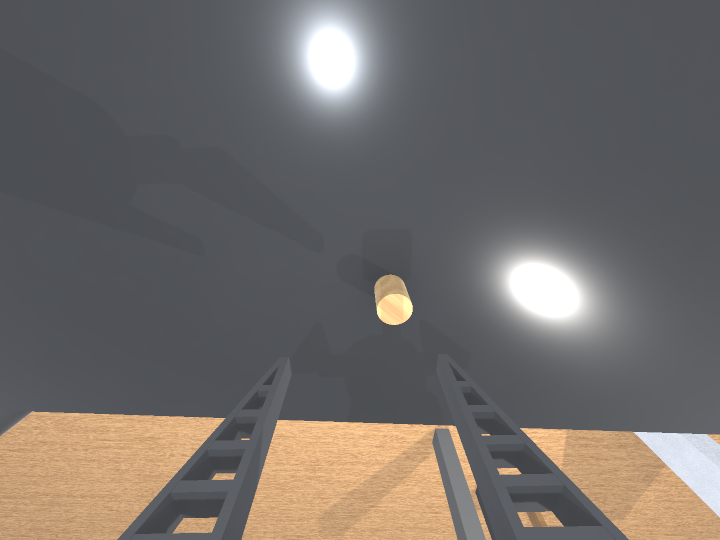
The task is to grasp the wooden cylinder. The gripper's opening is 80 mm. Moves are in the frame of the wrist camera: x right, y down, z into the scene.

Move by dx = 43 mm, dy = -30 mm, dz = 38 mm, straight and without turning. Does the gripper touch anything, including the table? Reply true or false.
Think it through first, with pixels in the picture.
Path of the gripper's tip: (363, 364) to (424, 301)
Height above the table: 79 mm to 33 mm
Nothing is in the way.
Answer: false

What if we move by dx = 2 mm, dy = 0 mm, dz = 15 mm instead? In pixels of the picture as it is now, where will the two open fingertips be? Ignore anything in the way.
(299, 356) and (432, 353)

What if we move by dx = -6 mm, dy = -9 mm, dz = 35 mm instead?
(295, 334) and (413, 331)

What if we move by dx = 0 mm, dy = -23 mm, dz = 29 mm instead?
(301, 315) and (424, 312)

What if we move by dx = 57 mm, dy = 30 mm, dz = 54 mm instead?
(384, 380) and (491, 377)
